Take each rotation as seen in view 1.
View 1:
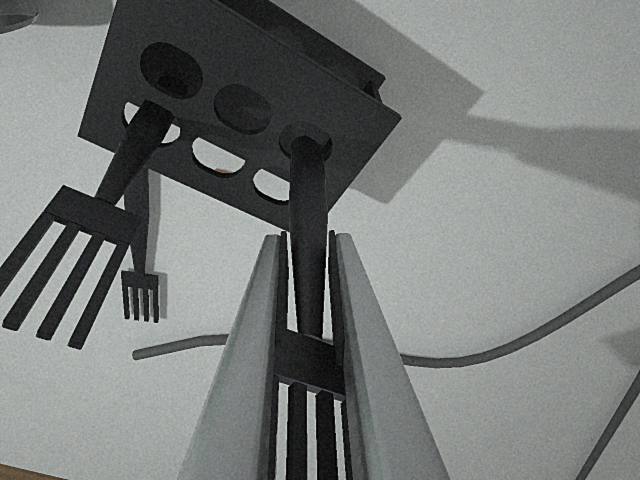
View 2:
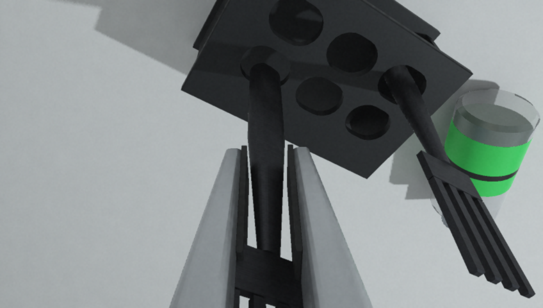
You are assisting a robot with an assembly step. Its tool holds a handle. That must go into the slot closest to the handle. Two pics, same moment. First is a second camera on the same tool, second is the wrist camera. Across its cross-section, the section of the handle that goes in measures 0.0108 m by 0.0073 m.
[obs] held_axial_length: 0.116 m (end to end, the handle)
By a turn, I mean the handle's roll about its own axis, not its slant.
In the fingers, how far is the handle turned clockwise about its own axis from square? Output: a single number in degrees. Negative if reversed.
+32
